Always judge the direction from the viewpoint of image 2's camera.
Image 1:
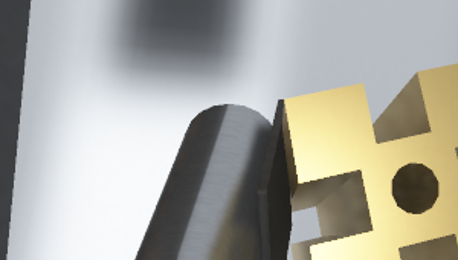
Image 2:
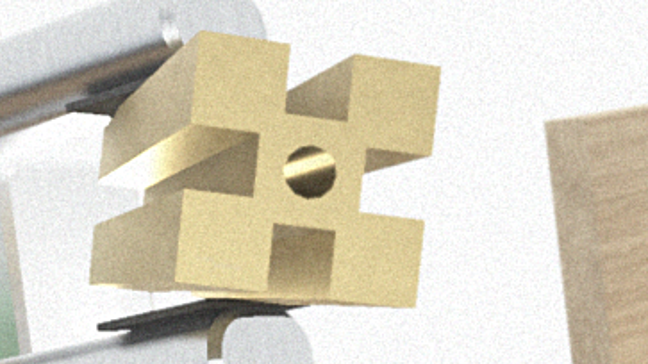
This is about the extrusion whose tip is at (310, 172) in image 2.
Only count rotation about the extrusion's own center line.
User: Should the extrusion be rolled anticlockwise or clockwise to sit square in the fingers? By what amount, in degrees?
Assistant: Anticlockwise, 13°
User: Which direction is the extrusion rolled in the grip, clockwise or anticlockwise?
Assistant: Clockwise
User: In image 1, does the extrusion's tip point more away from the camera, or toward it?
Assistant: Away
